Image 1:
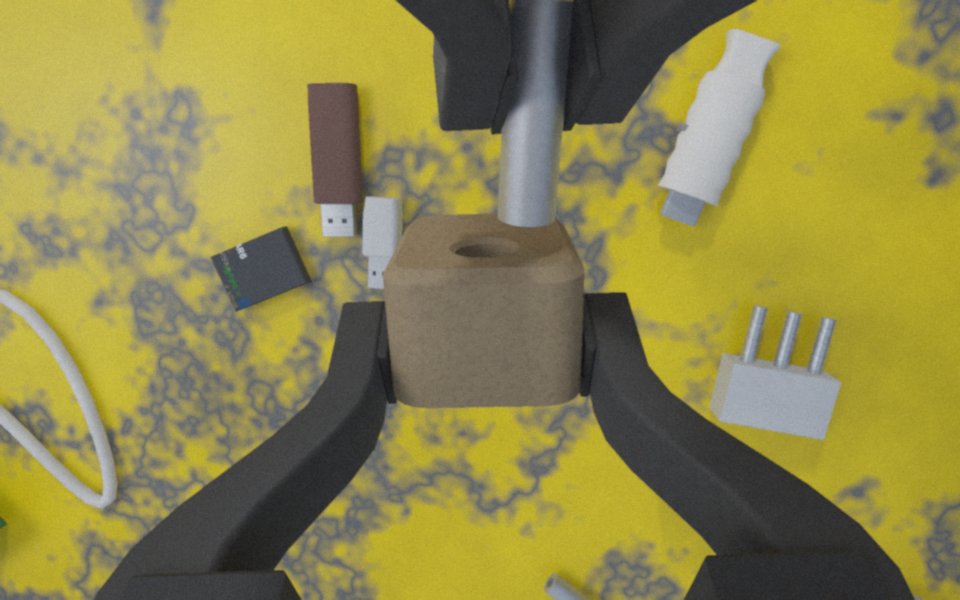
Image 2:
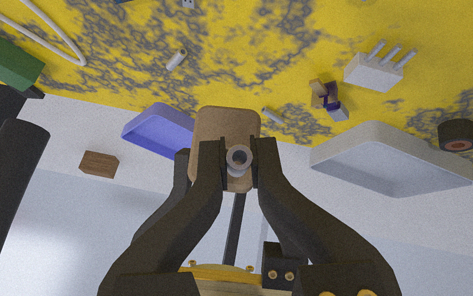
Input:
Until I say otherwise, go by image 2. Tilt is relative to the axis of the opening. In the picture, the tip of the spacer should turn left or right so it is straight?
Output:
right
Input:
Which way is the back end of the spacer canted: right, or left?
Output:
It's canted right.
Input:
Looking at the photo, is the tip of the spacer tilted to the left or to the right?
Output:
To the left.
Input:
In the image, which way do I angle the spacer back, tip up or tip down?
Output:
Tip down
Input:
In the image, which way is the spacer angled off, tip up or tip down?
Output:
Tip up
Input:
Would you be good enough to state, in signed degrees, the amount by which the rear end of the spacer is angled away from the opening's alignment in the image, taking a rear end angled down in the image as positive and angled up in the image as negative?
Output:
+4°
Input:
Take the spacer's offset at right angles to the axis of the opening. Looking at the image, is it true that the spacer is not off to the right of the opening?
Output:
No
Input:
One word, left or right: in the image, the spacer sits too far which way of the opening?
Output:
right
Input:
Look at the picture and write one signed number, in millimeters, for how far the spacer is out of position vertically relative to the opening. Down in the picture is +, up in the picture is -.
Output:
+5 mm
